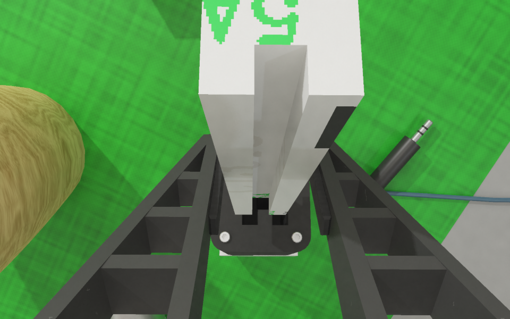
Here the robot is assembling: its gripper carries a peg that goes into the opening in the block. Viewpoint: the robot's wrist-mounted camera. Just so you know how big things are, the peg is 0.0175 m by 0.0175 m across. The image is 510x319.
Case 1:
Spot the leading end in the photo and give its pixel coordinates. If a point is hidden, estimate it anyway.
[260, 189]
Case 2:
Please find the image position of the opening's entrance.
[265, 202]
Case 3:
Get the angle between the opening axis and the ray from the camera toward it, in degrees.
9
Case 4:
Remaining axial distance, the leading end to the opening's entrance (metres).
Can't tell exactly when looking along the axis: probably 0.0050 to 0.0230 m. A side view would settle it.
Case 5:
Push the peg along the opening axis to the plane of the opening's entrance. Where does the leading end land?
[259, 197]
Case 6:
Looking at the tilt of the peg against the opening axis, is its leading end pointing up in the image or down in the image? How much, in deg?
0 deg
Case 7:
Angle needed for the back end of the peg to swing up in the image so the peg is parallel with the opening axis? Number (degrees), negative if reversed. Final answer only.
0
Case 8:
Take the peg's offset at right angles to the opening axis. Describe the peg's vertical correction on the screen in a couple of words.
Move it down
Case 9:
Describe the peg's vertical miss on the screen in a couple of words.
Too far up
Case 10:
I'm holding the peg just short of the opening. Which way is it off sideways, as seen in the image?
Left.
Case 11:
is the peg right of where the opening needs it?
no
